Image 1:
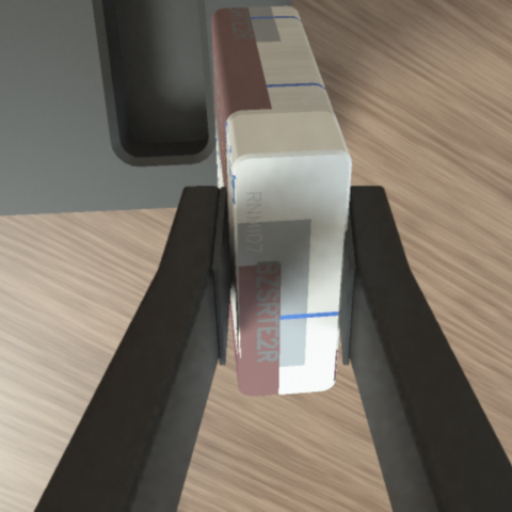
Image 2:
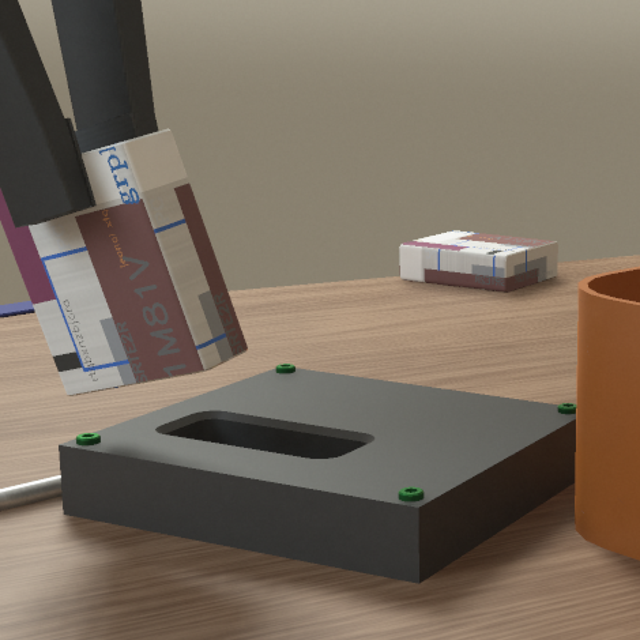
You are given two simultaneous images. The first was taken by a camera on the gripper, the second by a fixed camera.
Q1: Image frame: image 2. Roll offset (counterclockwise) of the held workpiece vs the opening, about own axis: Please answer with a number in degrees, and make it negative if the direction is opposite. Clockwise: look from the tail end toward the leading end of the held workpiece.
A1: -3
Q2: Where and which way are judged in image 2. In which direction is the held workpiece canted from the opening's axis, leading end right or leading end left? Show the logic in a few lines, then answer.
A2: Leading end at (157, 373)
30 mm back along its center line: (118, 268)
If it were straight, that would be at (151, 264)
The difference has a component of 33.7 px left
At about 3.96 px/mm, that's 33.7 / 3.96 = 8.5 mm
Its tail end leans asin(8.5 / 30) = 16° that way, so its leading end points right
Answer: Right
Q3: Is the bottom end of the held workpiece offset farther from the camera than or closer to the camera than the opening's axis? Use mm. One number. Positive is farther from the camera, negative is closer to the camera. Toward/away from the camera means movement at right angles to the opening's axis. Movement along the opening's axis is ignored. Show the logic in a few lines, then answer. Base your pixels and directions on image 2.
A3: Leading end at (157, 373), opening at (264, 433)
Gap along the axis ≈ 21.4 mm
Pushed straight in, it lands at (161, 449)
Its miss has a component of 10.3 px closer to the camera
Scale that way ≈ 1.02 px/mm
Offset = 10.3 / 1.02 = 10.1 mm
Answer: -10.1
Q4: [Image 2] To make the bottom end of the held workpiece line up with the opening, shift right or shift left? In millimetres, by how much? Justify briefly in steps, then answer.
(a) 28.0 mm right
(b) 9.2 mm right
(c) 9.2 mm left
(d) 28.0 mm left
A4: Leading end at (157, 373), opening at (264, 433)
Gap along the axis ≈ 21.4 mm
Pushed straight in, it lands at (161, 449)
Its miss has a component of 104.1 px left
Scale that way ≈ 3.72 px/mm
Offset = 104.1 / 3.72 = 28.0 mm
Answer: a
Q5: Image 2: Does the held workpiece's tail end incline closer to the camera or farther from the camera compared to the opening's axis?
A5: Farther
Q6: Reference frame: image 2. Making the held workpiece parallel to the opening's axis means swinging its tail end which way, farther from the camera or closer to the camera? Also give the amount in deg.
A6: Closer, 5°
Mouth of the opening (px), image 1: (152, 44)
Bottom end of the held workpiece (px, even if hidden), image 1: (256, 119)
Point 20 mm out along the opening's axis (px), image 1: (139, 55)
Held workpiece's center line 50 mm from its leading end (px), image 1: (282, 249)
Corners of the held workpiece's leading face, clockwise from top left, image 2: (66, 397), (112, 375), (250, 349), (206, 371)
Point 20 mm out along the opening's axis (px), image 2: (262, 365)
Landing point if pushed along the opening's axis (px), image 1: (259, 101)
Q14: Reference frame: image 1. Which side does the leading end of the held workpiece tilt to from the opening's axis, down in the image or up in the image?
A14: Up
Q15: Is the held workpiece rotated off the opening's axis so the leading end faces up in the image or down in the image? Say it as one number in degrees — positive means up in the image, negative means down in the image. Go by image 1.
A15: +16
